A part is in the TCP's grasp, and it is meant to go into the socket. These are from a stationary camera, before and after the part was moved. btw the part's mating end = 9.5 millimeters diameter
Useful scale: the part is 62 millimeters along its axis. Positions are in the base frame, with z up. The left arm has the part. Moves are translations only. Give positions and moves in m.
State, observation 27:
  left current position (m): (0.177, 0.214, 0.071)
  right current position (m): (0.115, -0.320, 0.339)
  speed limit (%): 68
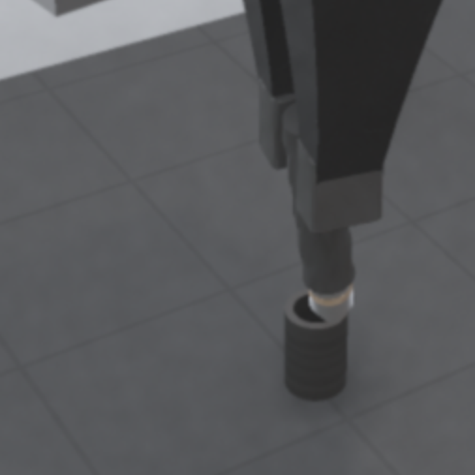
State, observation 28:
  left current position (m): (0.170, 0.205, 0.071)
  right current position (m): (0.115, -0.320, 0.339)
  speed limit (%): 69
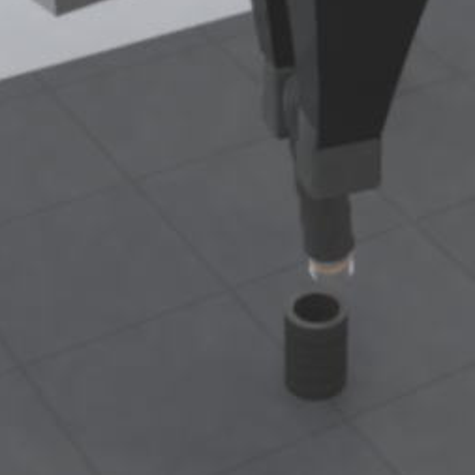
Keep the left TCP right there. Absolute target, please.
(0.170, 0.205, 0.071)
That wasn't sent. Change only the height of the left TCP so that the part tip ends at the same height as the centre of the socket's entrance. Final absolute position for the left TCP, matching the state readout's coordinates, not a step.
(0.170, 0.205, 0.065)
